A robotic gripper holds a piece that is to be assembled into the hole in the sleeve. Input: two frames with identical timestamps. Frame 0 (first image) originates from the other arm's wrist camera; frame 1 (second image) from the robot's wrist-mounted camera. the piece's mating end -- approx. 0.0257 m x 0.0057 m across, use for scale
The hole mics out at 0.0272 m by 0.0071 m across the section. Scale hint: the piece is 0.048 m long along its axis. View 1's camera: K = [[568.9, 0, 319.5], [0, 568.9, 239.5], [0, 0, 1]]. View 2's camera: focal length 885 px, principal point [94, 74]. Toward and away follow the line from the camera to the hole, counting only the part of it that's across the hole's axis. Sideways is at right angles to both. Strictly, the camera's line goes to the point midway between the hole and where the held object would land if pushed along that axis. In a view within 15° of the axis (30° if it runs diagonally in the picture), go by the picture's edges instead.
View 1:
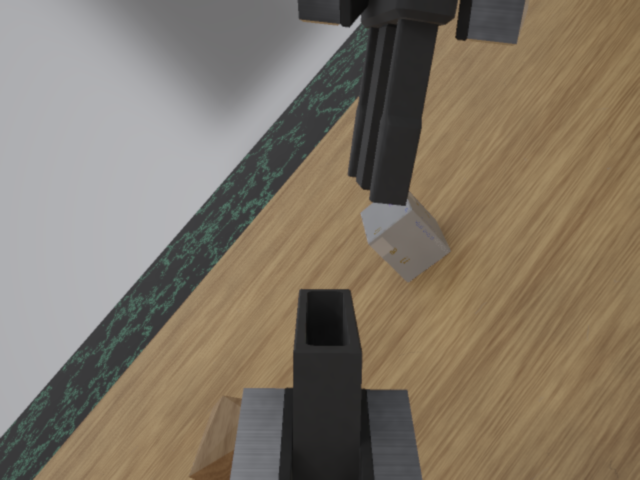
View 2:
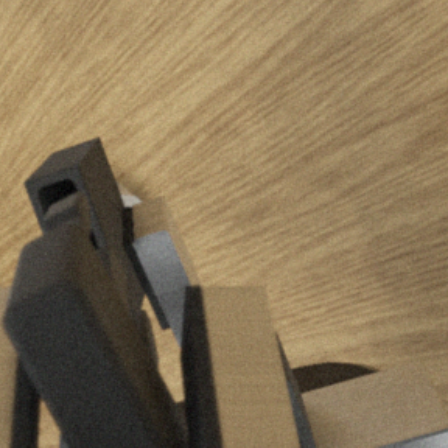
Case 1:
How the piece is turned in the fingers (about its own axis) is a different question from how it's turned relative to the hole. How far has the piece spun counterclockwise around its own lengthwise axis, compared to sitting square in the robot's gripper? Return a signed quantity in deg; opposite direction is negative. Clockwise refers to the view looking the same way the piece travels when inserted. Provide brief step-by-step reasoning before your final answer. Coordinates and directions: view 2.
Across its leading end, its midline runs from [84, 273] to [117, 256]
Square in the fingers, that would run from [82, 265] to [119, 265]
So it's rolled about 27° counterclockwise
=> 27

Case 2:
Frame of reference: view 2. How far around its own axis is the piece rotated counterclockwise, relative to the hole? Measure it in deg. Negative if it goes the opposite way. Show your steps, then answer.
Across its leading end, its midline runs from [84, 273] to [117, 256]
Matched to the hole, that would run from [83, 271] to [118, 258]
So it's rolled about 7° counterclockwise
=> 7

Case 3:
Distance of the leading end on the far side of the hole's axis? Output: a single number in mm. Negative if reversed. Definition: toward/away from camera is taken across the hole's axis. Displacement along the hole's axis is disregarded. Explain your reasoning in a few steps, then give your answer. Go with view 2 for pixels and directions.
View 2: leading end at [100, 265], hole at [80, 254]
View 1: leading end at [373, 188], hole at [326, 314]
Let g be the gap along the axis, d the offset away from view 2's camera, and s the offset to the right in view 2
s ≈ 3.7 mm
In view 2 it looks 0.0 mm out along the axis: 0.33 g + 0.94 d - 0.03 s = 0.0
In view 1 it looks 22.0 mm out along the axis: 0.94 g - 0.26 d - 0.24 s = 22.0
Solving: g = 22.2 mm, d = -7.7 mm
=> -7.7

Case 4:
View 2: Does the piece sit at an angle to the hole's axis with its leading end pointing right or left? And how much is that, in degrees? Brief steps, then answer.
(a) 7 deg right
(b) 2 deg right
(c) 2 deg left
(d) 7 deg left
Leading end at [100, 265]
30 mm back along its center line: [102, 349]
If it were straight, that would be at [68, 344]
The difference has a component of 33.4 px right
At about 8.62 px/mm, that's 33.4 / 8.62 = 3.9 mm
Its back end leans asin(3.9 / 30) = 7° that way, so its leading end points left
=> d

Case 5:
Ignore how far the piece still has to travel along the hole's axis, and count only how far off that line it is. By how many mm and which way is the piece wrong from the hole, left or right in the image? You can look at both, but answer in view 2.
3.7 mm right

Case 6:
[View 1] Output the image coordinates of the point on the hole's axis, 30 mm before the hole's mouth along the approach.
[328, 144]

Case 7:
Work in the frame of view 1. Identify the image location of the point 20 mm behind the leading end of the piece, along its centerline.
[393, 69]

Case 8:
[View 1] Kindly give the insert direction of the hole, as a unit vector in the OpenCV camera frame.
[-0.01, 0.97, 0.23]

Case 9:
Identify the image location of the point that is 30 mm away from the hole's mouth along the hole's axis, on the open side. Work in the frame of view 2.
[49, 316]

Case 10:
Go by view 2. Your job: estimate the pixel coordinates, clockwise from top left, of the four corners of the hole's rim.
[35, 189], [72, 176], [125, 319], [88, 331]

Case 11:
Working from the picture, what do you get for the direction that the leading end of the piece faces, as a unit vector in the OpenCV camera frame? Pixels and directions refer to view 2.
[0.00, -0.11, 0.99]

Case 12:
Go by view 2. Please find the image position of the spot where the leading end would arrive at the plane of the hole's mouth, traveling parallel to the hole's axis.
[116, 225]

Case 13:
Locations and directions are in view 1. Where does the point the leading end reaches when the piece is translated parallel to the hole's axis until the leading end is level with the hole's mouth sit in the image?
[369, 309]

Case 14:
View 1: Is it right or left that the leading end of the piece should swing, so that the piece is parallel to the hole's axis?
Right

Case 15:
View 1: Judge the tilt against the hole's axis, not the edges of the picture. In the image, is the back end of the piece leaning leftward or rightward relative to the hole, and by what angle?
Rightward, 7°

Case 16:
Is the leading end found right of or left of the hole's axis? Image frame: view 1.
Right

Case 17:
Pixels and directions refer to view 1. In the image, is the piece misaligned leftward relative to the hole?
No
